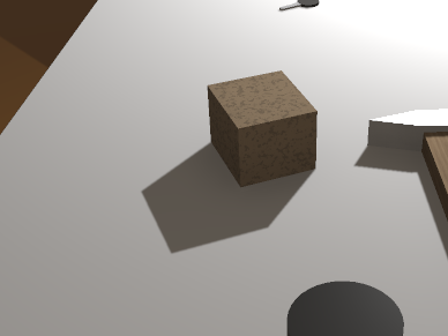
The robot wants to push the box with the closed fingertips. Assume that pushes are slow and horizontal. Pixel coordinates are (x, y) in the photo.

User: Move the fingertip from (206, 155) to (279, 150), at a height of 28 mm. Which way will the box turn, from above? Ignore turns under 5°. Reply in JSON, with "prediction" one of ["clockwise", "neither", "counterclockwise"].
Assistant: {"prediction": "counterclockwise"}
